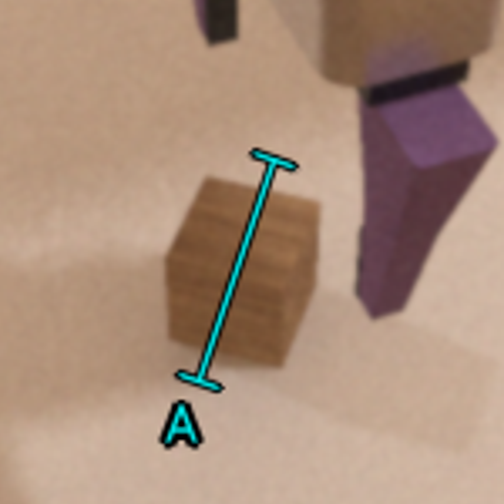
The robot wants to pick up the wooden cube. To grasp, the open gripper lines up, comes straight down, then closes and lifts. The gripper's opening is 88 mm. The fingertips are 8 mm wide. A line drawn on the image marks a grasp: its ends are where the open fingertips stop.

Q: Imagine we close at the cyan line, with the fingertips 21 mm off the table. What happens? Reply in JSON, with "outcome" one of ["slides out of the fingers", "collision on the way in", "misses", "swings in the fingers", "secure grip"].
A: {"outcome": "secure grip"}
